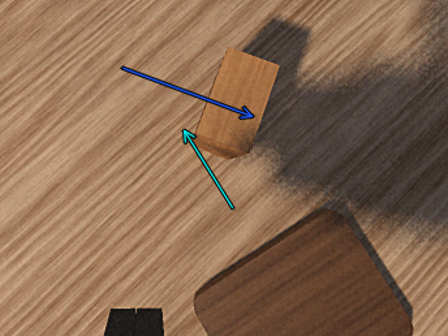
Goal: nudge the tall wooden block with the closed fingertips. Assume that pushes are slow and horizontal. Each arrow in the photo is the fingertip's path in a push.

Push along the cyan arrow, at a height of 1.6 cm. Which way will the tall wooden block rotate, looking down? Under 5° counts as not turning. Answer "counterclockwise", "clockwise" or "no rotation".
clockwise
